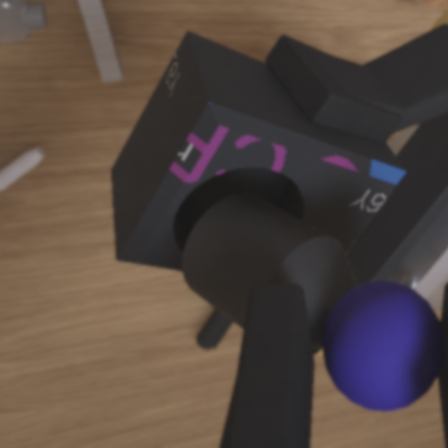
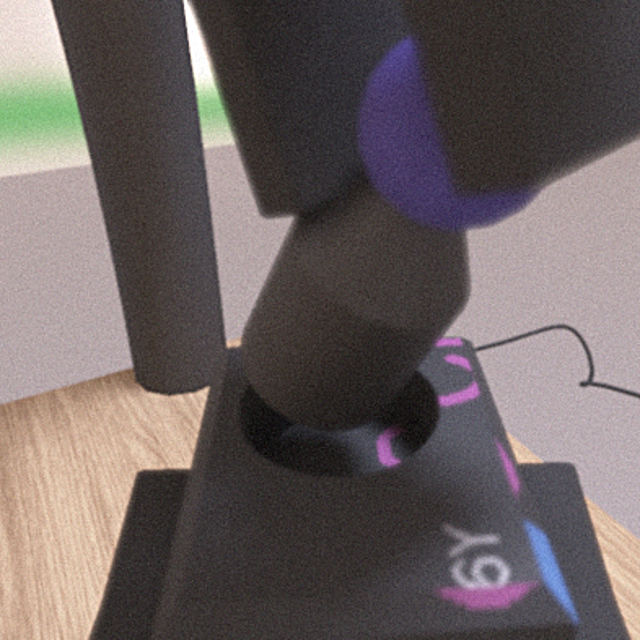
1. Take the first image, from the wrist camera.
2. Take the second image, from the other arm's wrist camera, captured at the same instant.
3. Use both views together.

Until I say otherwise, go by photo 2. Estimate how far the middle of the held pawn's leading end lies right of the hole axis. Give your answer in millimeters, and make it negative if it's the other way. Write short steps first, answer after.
Leading end at [319, 360], hole at [339, 404]
Gap along the axis ≈ 4.6 mm
Pushed straight in, it lands at [320, 392]
Its miss has a component of 18.5 px left
Scale that way ≈ 8.35 px/mm
Offset = 18.5 / 8.35 = 2.2 mm
Answer: -2.2
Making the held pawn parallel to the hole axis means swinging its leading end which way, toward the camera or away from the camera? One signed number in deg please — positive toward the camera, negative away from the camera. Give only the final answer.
+20
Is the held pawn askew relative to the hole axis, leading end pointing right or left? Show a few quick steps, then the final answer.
Leading end at [319, 360]
30 mm back along its center line: [432, 174]
If it were straight, that would be at [307, 108]
The difference has a component of 117.5 px right
At about 10.57 px/mm, that's 117.5 / 10.57 = 11.1 mm
Its rear end leans asin(11.1 / 30) = 22° that way, so its leading end points left
Answer: Left
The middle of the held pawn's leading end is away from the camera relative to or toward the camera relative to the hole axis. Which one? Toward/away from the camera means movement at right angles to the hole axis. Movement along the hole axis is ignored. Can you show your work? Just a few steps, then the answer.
Photo 2: leading end at [319, 360], hole at [339, 404]
Photo 1: leading end at [228, 243], hole at [241, 219]
Let g be the gap along the axis, d the offset away from photo 2's camera, and s the offset to the right in photo 2
s ≈ -2.2 mm
In photo 2 it looks 5.2 mm out along the axis: 0.79 g + 0.61 d + 0.01 s = 5.2
In photo 1 it looks 3.3 mm out along the axis: 0.7 g - 0.46 d - 0.55 s = 3.3
Solving: g = 4.7 mm, d = 2.5 mm
Answer: Away
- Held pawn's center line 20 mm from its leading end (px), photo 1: [307, 295]
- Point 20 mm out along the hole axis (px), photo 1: [266, 304]
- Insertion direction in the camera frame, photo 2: [0.01, 0.90, 0.45]
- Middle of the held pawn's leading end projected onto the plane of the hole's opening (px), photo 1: [223, 225]
